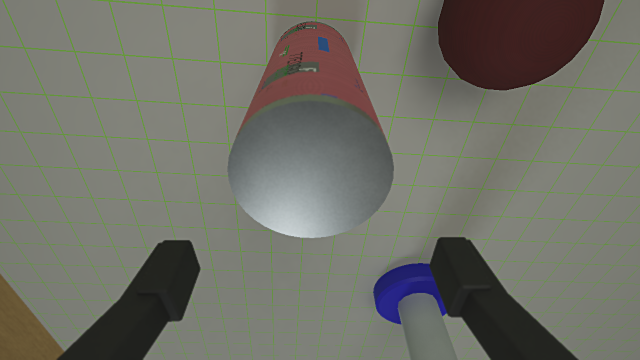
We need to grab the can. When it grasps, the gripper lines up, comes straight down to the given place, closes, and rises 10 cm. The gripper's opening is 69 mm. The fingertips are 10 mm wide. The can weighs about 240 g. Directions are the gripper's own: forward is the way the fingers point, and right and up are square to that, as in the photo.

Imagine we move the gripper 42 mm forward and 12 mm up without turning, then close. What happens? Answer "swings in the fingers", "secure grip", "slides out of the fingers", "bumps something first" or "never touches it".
secure grip
